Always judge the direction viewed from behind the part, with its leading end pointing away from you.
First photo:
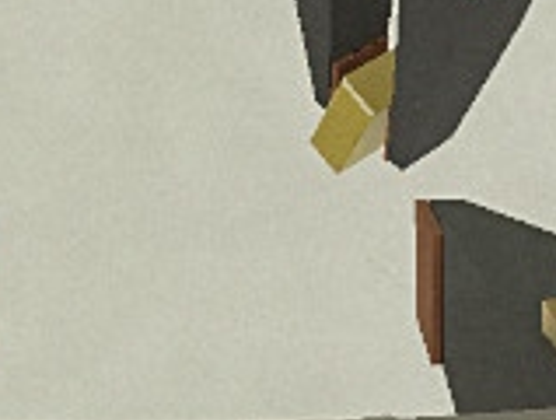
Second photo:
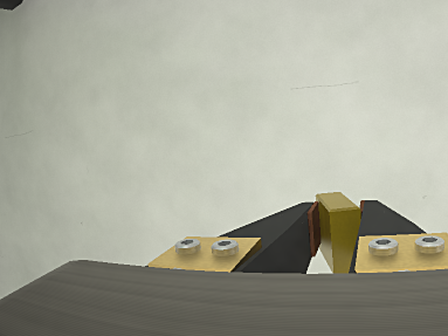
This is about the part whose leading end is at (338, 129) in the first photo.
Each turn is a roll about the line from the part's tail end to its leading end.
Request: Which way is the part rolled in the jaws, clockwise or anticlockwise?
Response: Anticlockwise
